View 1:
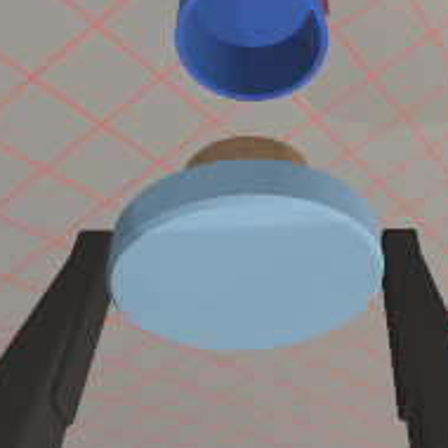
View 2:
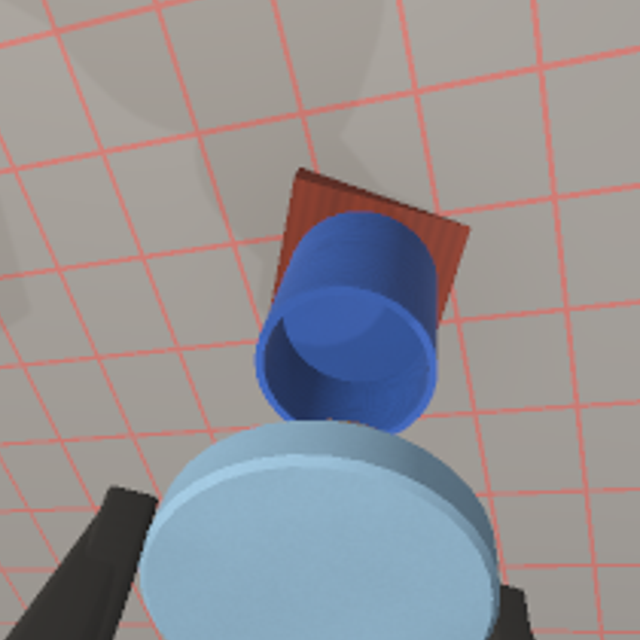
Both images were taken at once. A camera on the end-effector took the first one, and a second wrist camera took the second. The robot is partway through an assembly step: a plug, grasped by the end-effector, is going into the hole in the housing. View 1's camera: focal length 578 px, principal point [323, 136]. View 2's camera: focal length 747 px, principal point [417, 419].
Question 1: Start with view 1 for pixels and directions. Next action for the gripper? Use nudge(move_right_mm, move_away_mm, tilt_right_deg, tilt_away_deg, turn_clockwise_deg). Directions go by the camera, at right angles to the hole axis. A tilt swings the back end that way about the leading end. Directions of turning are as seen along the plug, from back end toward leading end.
nudge(1.4, -5.1, 0, -1, 0)
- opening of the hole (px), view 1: [252, 42]
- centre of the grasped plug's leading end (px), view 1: [247, 182]
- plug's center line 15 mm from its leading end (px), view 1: [248, 243]
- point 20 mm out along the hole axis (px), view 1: [253, 92]
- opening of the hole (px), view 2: [346, 371]
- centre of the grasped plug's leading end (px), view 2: [339, 487]
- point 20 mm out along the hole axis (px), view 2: [335, 426]
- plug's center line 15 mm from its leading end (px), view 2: [328, 554]
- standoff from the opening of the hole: 42.5 mm
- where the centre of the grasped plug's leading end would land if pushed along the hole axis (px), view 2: [362, 354]
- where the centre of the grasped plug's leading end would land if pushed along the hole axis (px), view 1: [247, 59]
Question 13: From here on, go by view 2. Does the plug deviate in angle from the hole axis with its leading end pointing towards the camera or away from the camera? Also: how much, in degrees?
1° away
